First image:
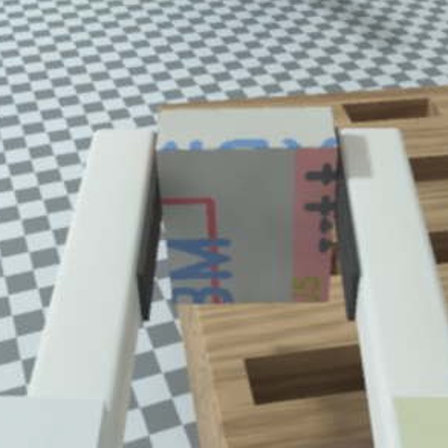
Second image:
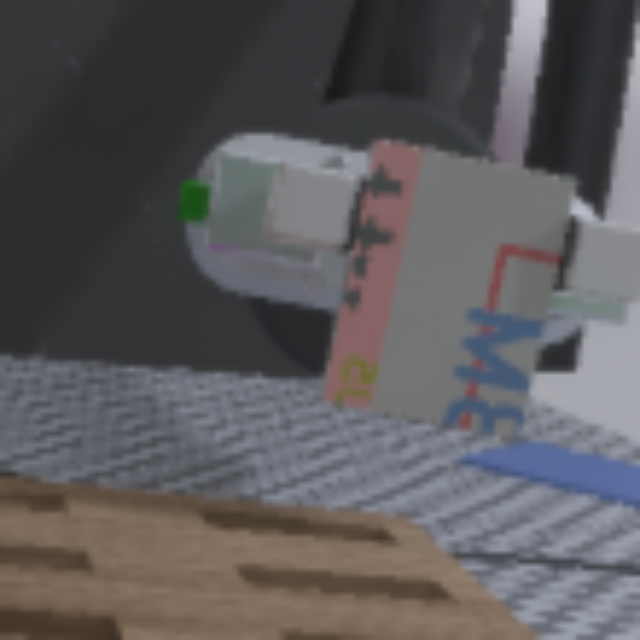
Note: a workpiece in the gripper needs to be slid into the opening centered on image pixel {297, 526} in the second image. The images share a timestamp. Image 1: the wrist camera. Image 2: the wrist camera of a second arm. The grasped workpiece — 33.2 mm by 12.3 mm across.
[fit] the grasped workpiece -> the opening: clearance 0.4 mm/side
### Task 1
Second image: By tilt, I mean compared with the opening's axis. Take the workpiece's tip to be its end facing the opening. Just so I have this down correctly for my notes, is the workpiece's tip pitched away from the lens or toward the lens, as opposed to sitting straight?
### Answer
Toward
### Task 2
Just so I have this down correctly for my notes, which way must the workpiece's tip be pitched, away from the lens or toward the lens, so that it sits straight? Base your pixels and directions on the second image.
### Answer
Away
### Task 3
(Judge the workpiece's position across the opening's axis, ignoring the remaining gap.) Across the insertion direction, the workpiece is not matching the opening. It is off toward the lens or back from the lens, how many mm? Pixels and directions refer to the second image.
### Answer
Toward the lens, 3.4 mm.
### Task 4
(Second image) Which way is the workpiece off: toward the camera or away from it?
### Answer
Toward the camera, 3.4 mm.
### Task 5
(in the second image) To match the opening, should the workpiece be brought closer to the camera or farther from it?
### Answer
Farther
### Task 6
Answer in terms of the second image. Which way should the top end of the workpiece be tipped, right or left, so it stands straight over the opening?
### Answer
It should be tipped left.
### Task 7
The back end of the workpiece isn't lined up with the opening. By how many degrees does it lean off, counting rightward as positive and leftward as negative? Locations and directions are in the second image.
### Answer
+3°
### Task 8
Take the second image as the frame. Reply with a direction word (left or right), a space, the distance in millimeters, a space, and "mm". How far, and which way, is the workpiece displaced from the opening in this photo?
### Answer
right 17.5 mm
